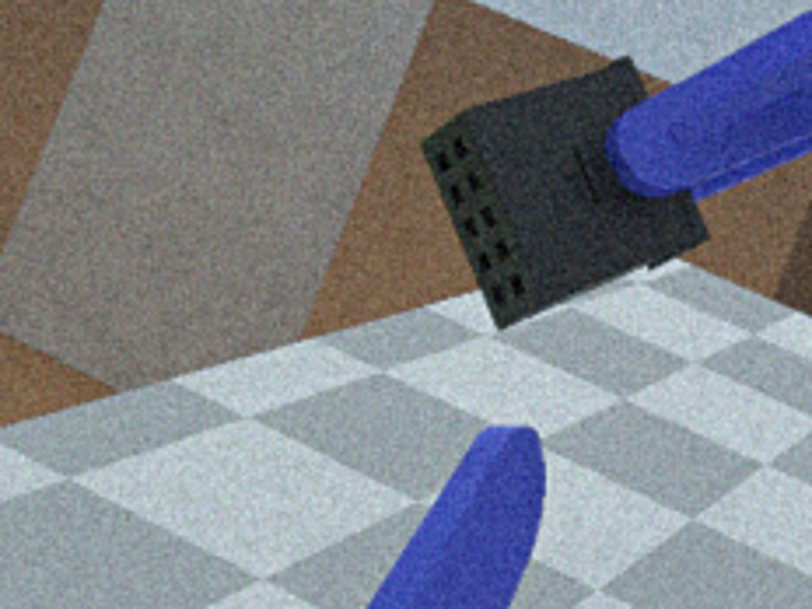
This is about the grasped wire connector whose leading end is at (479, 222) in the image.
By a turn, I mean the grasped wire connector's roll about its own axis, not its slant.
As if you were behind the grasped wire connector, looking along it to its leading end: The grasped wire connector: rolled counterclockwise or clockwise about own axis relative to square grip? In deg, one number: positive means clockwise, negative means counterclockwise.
-3.7
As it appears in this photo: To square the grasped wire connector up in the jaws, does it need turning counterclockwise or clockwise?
Counterclockwise
